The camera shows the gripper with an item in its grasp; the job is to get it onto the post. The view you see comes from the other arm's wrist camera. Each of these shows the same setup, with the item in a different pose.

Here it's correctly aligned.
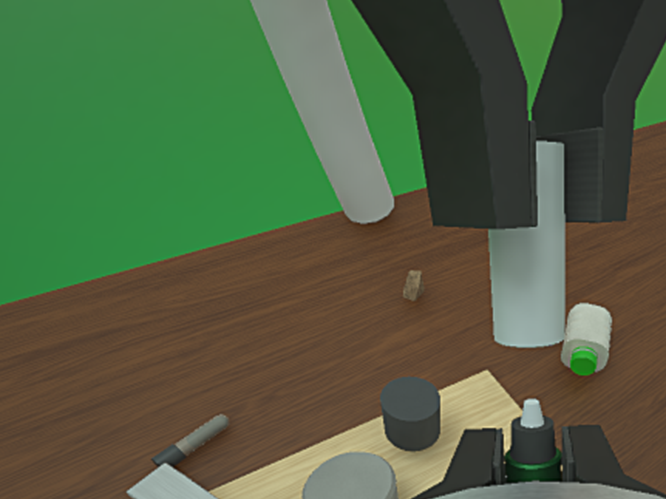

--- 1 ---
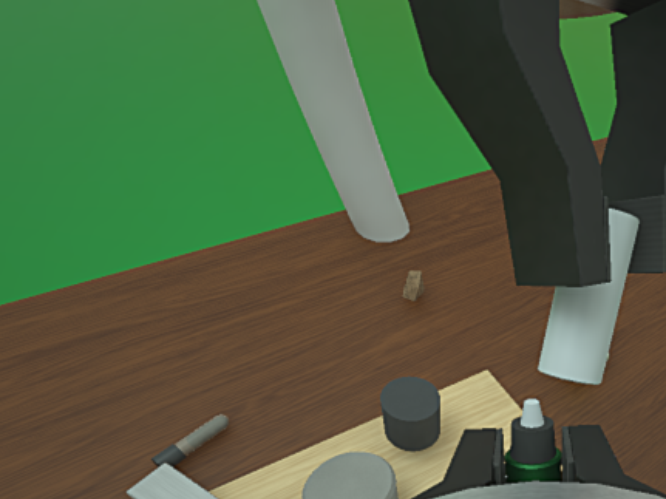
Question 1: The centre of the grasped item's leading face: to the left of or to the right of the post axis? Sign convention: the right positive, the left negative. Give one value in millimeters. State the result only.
10
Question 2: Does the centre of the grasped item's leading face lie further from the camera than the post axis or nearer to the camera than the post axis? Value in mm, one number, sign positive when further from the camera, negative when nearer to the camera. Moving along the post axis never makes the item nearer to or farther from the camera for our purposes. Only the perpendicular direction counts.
9

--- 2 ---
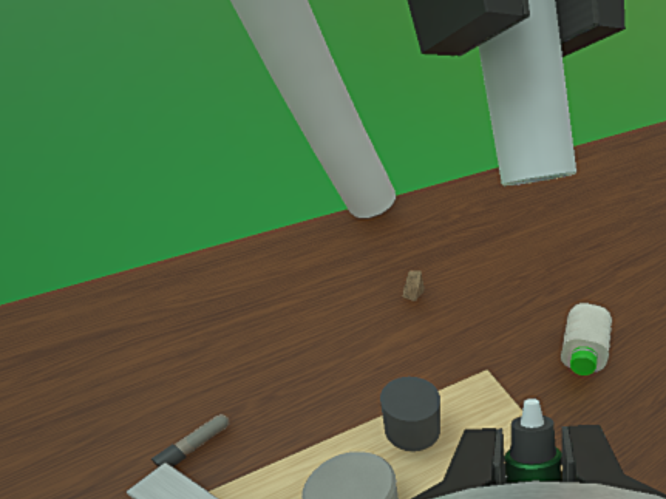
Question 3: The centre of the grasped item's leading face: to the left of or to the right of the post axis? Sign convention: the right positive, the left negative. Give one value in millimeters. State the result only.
3
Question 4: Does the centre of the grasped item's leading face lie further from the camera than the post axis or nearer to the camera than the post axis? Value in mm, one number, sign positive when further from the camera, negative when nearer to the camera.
5

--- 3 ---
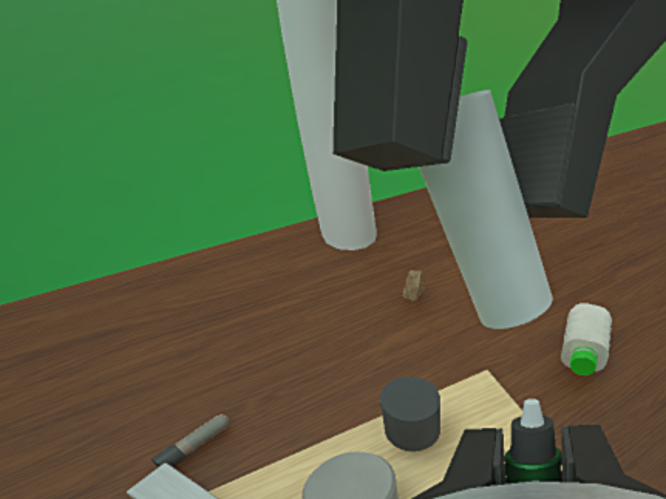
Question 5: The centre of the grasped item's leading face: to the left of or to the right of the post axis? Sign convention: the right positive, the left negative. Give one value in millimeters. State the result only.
-3
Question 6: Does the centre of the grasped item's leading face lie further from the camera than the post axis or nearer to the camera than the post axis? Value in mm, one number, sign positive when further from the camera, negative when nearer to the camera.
-5

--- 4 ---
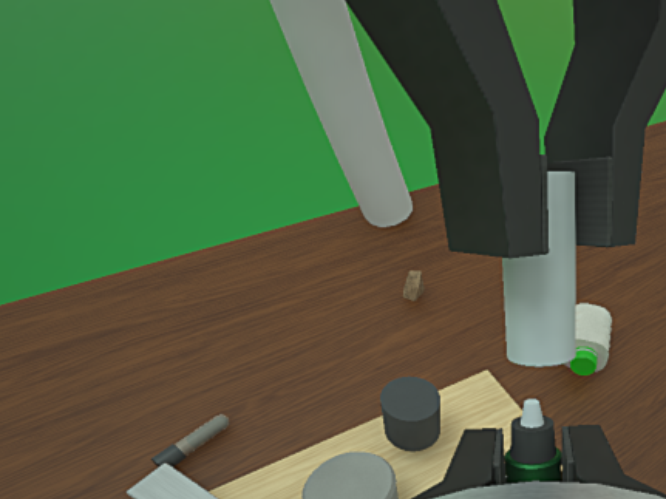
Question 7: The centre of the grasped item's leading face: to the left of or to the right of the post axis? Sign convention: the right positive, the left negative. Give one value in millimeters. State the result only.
3
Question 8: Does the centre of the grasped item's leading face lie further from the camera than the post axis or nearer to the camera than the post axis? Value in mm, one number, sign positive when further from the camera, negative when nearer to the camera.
3

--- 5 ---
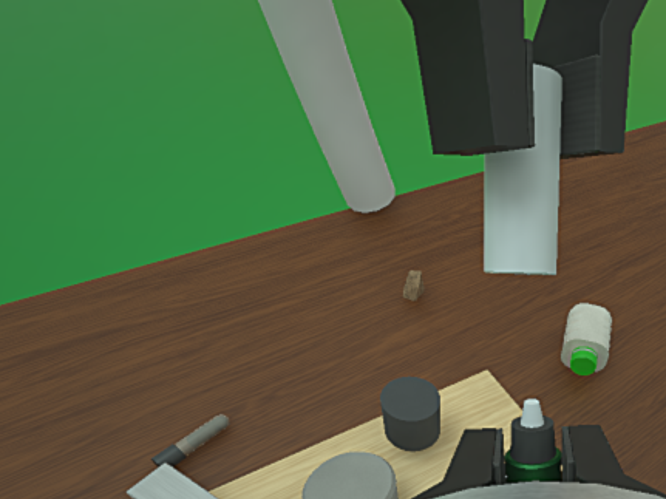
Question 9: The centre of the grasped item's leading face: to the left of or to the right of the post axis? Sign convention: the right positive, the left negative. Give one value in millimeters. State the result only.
-2
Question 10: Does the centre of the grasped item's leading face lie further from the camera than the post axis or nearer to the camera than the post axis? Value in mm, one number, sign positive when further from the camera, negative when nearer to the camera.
5

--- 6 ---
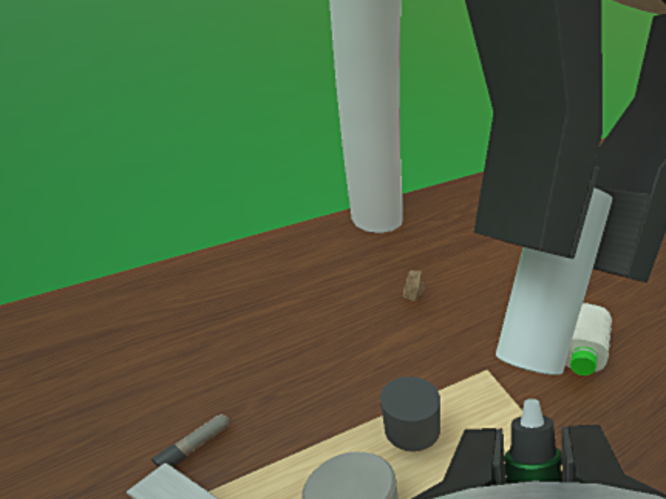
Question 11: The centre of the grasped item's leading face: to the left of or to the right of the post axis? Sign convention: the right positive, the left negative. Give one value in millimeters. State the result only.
0
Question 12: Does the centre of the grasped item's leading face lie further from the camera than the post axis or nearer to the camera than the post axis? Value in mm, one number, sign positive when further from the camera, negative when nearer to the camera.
1

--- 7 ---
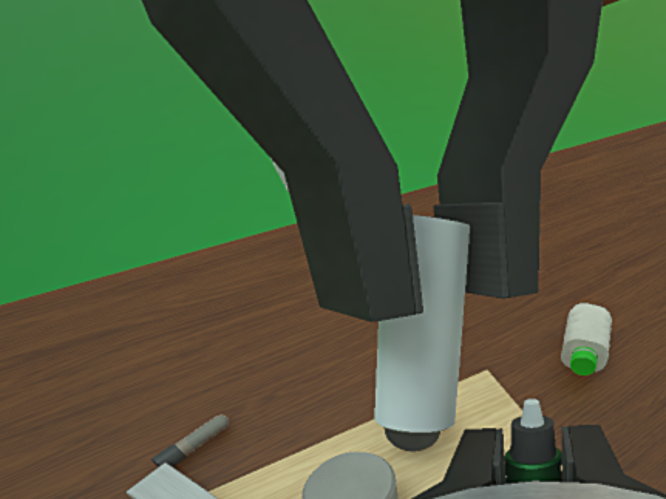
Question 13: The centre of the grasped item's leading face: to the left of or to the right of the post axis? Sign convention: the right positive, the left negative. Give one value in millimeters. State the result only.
-27
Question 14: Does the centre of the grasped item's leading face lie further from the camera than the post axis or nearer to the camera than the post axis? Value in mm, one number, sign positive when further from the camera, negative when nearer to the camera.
-14
